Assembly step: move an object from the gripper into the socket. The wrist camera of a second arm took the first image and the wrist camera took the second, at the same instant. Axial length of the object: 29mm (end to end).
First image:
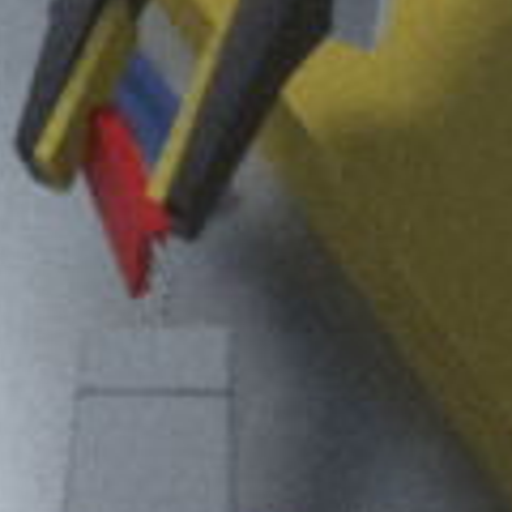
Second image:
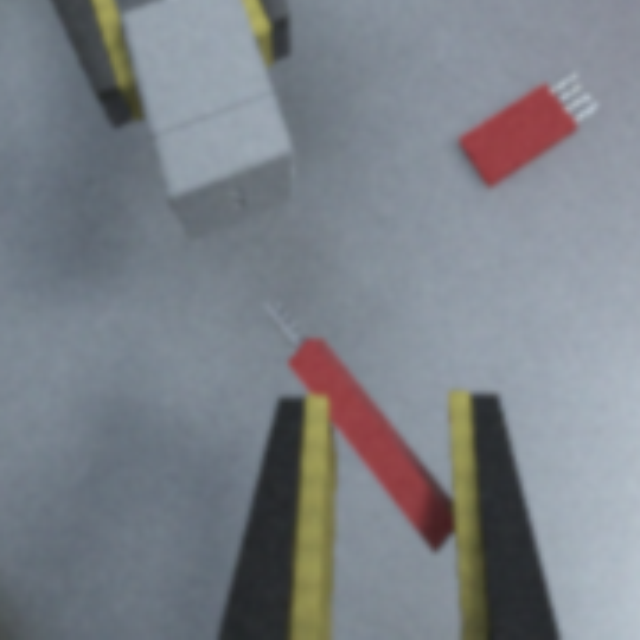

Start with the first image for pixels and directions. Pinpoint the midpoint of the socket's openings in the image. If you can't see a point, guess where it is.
[162, 397]
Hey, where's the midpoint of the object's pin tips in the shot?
[167, 305]
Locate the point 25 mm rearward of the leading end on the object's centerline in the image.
[104, 155]
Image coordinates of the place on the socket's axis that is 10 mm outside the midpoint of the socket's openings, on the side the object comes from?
[166, 314]
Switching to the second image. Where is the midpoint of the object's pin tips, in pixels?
[270, 305]
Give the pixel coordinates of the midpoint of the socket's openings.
[237, 199]
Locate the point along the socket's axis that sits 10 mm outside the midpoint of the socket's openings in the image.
[262, 283]
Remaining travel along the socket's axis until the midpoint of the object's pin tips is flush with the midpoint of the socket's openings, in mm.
12 mm
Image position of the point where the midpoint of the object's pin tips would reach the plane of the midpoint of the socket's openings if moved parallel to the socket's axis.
[239, 202]
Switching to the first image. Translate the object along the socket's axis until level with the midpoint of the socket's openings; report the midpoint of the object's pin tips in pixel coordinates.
[162, 405]
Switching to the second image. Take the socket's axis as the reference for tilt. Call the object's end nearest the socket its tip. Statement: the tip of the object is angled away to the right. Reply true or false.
false
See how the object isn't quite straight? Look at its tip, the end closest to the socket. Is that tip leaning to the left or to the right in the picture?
Left
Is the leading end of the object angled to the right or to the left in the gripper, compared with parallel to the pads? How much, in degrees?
Left, 42°
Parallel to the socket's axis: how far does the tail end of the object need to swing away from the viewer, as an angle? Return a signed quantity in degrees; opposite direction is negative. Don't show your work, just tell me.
0
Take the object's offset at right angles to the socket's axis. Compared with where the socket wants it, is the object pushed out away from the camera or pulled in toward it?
Pushed out
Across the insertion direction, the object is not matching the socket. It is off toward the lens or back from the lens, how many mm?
Back from the lens, 1 mm.
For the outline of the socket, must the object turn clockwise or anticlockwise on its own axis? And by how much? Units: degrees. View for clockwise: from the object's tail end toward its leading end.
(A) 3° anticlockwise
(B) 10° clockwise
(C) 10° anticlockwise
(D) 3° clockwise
B
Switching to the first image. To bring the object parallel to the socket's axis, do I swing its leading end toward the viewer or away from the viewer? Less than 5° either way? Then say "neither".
neither
